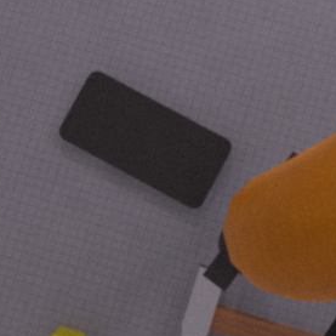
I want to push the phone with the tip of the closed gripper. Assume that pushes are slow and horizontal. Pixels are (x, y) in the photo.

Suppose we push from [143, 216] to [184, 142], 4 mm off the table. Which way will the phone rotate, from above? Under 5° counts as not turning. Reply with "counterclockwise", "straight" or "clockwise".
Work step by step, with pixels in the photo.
In the photo, it goes mostly up.
The center of mass is at [145, 139].
The push's line passes right of the center of mass.
Pushing up, right of the center of mass, turns it counterclockwise.
Answer: counterclockwise
